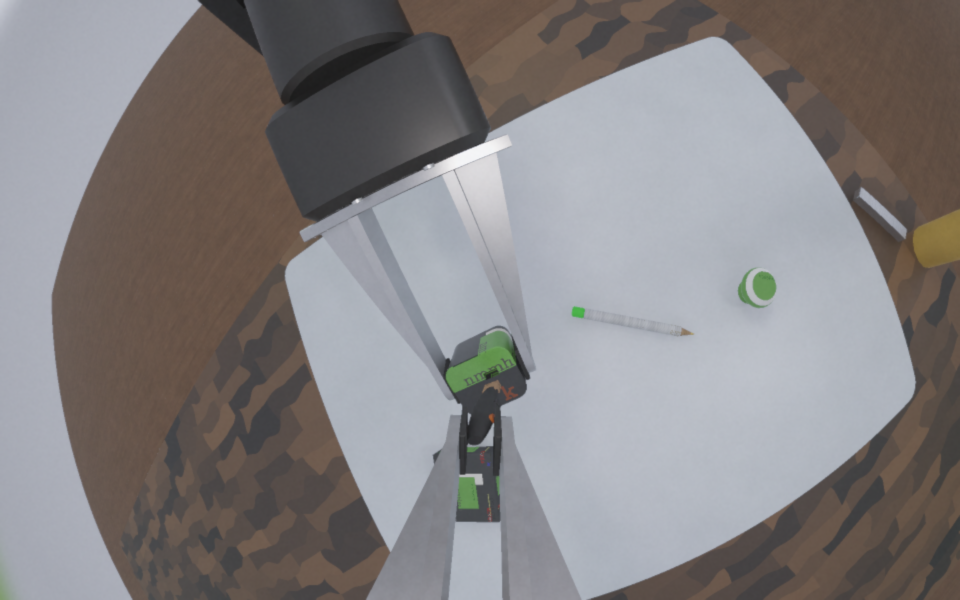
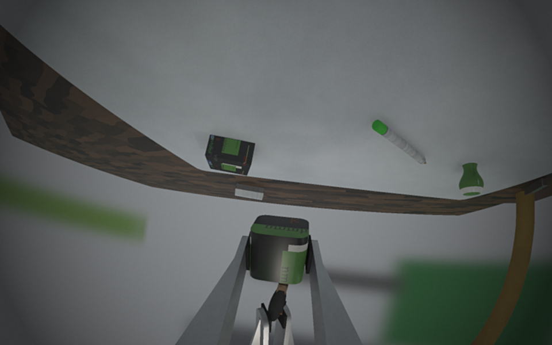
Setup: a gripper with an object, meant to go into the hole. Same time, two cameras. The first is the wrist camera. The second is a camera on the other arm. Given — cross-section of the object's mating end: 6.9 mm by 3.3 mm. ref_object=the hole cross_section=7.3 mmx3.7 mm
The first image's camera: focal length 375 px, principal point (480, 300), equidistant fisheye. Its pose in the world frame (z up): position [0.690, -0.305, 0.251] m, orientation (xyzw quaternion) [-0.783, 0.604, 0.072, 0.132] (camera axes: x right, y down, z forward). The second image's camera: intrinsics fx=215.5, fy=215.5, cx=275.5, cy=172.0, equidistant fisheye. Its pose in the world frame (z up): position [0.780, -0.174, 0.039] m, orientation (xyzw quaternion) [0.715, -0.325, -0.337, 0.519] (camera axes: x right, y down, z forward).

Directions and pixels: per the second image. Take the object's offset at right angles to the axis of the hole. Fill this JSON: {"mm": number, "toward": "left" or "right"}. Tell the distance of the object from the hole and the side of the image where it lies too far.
{"mm": 0.9, "toward": "right"}

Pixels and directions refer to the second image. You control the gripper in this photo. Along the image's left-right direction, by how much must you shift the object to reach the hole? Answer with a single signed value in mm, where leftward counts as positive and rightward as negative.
+0.9 mm

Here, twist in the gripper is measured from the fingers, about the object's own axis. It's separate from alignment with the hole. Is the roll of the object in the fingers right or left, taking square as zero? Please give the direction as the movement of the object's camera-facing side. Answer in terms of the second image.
left

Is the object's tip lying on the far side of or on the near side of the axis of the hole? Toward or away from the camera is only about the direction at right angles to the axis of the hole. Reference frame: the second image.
far side

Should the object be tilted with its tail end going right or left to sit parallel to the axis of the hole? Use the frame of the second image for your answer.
right

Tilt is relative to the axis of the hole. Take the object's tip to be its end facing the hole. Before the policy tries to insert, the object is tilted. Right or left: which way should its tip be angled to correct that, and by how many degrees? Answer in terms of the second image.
Left, 9 degrees

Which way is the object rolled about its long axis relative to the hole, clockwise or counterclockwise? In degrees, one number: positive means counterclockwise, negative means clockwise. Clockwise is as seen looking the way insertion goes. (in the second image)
0
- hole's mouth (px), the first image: (491, 374)
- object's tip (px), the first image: (493, 385)
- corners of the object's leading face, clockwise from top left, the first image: (485, 384), (498, 379), (501, 385), (488, 390)
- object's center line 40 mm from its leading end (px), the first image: (475, 438)
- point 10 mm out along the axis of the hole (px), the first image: (490, 383)
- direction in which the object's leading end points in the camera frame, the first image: [0.19, -0.30, 0.93]
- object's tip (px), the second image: (283, 284)
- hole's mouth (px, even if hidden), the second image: (283, 273)
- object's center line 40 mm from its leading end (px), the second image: (272, 318)
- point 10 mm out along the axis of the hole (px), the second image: (282, 284)
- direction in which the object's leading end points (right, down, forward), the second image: [0.21, -0.96, -0.19]
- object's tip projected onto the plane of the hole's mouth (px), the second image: (284, 272)
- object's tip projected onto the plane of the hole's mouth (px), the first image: (493, 375)

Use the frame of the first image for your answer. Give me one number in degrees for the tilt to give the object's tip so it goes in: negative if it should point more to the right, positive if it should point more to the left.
+7°

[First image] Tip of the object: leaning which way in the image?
Right
